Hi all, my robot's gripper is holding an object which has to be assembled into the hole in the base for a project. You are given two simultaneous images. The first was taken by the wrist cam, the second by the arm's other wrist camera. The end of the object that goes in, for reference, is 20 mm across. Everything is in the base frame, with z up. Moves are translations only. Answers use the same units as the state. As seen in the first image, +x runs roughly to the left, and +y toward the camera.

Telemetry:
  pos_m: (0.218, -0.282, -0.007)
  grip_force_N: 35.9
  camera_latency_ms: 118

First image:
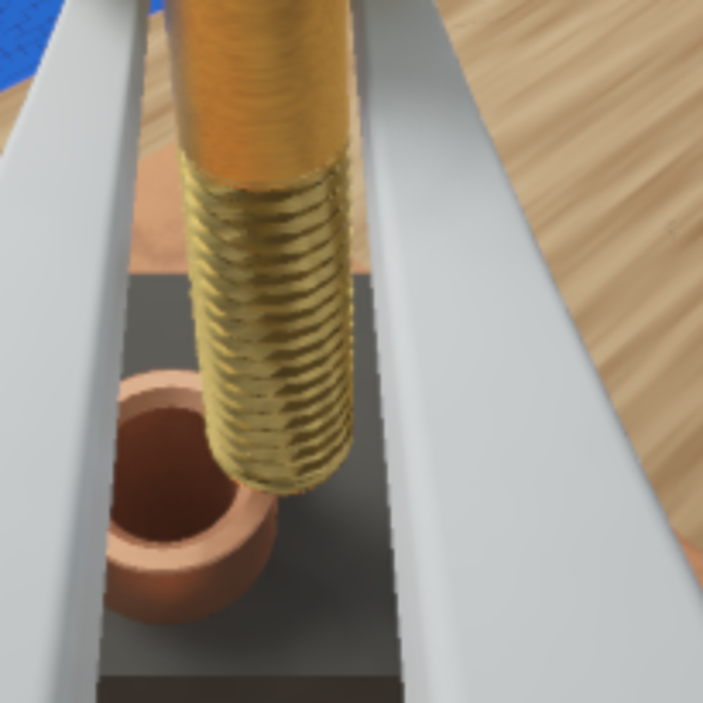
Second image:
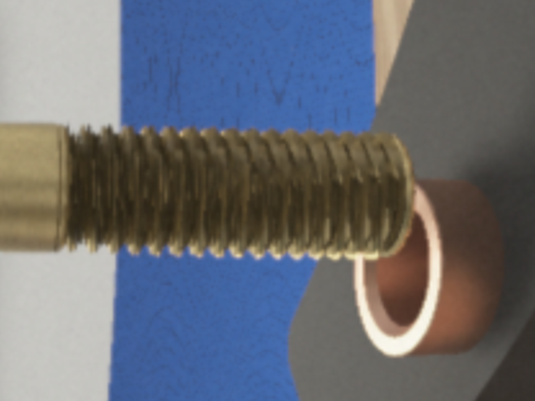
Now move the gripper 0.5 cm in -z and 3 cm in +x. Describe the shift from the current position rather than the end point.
(0.030, 0.000, -0.005)
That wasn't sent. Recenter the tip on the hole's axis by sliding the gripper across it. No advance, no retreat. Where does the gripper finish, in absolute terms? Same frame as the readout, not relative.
(0.233, -0.282, -0.007)
